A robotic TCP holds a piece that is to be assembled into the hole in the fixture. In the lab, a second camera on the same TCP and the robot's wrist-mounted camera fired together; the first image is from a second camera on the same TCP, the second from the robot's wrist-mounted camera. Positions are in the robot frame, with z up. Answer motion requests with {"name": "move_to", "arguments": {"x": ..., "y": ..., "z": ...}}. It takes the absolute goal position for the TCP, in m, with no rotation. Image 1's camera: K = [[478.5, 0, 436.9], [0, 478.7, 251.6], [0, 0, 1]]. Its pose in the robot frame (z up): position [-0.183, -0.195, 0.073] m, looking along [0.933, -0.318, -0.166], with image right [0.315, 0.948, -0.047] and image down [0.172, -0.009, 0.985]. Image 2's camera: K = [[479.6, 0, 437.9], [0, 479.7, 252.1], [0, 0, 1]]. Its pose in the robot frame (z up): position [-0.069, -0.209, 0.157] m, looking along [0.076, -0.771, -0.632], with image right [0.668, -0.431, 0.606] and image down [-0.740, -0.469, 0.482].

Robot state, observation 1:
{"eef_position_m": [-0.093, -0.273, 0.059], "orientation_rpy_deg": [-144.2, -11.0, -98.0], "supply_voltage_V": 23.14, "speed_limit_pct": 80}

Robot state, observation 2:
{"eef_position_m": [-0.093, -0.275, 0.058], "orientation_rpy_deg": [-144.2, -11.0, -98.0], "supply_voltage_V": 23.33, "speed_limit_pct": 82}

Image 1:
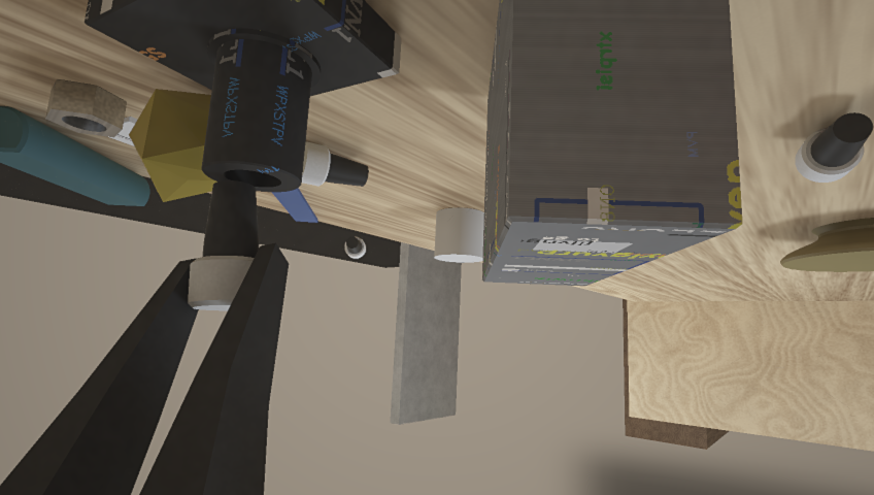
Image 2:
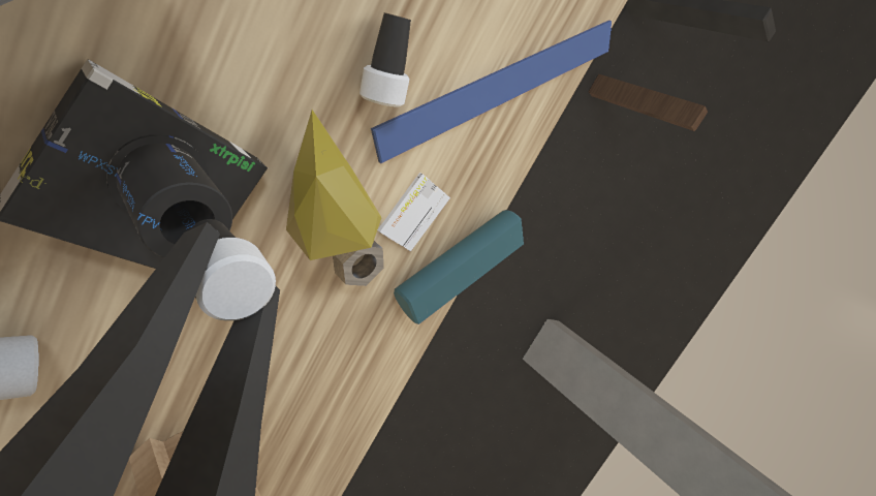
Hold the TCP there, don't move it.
{"name": "move_to", "arguments": {"x": -0.093, "y": -0.275, "z": 0.058}}
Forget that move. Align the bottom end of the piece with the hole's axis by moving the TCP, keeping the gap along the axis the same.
{"name": "move_to", "arguments": {"x": -0.093, "y": -0.270, "z": 0.058}}
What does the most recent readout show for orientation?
[-144.2, -11.0, -98.0]
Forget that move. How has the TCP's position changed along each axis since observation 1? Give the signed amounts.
[0.000, -0.002, -0.001]
